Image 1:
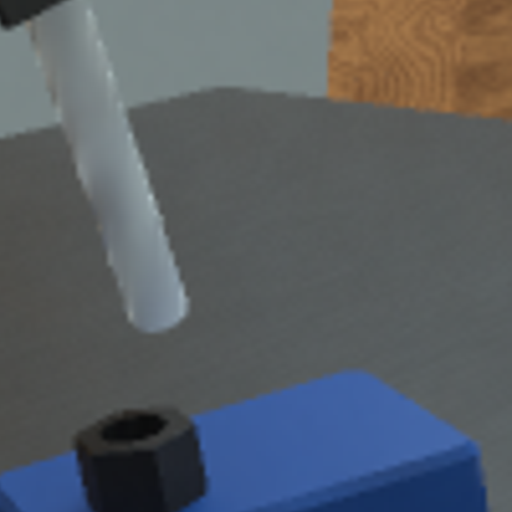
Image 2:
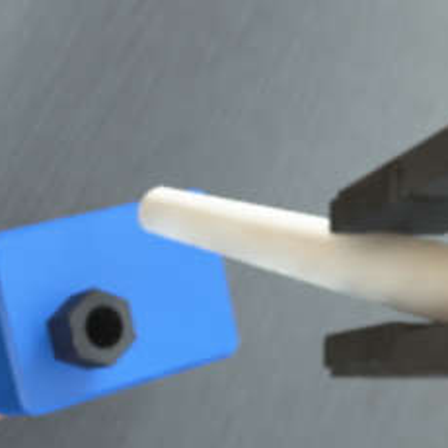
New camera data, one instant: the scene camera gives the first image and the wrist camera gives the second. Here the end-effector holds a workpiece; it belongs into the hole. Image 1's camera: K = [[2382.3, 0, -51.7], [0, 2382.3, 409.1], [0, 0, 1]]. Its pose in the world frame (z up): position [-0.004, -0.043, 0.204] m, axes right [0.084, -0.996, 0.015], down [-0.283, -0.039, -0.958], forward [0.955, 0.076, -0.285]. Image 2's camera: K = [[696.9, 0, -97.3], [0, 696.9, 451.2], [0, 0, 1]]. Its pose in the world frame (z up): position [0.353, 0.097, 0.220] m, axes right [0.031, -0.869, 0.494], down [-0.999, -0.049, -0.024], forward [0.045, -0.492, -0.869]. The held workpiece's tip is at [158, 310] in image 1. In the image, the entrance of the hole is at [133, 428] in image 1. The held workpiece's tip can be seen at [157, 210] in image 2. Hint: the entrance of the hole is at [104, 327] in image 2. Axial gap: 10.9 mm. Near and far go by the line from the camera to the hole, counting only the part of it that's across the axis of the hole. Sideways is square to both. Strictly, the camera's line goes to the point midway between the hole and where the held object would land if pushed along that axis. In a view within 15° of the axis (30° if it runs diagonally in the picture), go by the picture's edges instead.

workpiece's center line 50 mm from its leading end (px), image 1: [87, 103]
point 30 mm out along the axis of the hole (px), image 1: [101, 268]
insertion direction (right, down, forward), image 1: [0.21, 0.92, 0.33]
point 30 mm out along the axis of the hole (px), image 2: [176, 310]
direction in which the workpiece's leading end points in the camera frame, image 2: [-0.16, -0.43, 0.89]
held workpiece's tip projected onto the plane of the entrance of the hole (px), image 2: [132, 221]
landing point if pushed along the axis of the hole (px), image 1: [169, 365]

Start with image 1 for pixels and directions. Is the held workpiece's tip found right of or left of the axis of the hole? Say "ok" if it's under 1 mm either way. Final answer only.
right

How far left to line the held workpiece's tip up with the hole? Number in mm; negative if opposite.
8.5

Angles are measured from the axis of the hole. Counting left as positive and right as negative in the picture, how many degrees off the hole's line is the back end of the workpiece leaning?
6°

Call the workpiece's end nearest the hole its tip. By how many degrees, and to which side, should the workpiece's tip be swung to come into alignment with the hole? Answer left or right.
6 degrees, left

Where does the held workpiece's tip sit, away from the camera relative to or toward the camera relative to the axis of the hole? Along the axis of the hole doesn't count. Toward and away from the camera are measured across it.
away

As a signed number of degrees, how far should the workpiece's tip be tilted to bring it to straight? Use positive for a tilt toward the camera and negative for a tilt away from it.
+23°

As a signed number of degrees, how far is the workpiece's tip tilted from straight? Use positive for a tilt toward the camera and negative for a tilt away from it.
-23°

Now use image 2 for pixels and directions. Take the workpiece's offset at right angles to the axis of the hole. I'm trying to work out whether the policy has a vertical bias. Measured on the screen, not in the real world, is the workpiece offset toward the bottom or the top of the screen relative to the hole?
Top

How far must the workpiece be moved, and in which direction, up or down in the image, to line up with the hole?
24.7 mm down
